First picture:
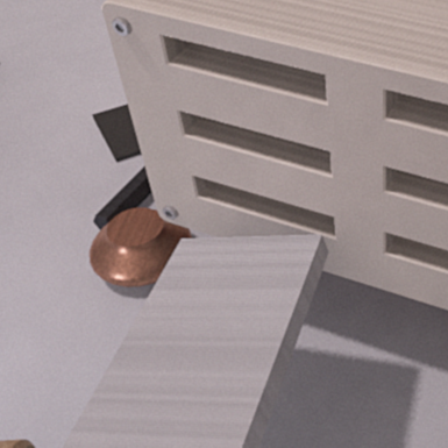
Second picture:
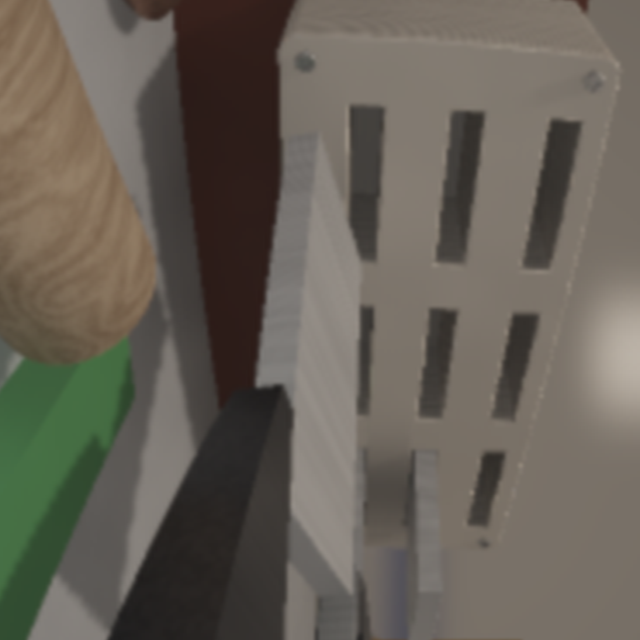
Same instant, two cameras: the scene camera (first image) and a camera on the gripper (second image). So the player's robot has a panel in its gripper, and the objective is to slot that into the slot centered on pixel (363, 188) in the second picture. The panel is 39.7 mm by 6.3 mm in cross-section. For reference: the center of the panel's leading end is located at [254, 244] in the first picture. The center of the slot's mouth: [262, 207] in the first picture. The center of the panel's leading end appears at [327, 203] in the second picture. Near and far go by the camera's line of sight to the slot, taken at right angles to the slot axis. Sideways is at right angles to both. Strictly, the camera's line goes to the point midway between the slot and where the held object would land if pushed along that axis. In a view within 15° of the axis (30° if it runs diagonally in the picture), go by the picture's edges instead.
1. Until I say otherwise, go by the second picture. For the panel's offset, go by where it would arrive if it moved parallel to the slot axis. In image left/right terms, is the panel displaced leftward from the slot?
Yes
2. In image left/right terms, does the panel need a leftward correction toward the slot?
No
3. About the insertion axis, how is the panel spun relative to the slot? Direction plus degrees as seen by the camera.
CCW 14°
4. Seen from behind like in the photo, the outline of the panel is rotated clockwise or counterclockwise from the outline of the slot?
counterclockwise
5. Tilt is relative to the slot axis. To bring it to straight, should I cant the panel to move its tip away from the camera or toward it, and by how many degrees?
Tip away from the camera, 11°
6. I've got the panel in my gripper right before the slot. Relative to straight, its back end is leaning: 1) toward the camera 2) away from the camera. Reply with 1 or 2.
2
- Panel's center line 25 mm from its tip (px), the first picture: [218, 320]
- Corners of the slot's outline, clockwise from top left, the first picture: [192, 176], [333, 218], [334, 238], [197, 196]
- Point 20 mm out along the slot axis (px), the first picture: [221, 260]
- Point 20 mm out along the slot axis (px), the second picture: [361, 238]
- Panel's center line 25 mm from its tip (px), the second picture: [321, 290]
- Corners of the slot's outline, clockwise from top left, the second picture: [349, 106], [384, 107], [376, 262], [345, 261]
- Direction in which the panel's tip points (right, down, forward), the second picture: [0.00, -0.86, 0.51]
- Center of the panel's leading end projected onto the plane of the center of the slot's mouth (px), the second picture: [329, 188]
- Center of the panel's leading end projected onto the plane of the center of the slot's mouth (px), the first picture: [266, 228]
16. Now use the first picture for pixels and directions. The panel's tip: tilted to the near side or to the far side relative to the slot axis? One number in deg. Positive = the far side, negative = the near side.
6
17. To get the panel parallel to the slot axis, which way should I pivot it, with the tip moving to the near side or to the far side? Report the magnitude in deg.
6° to the near side
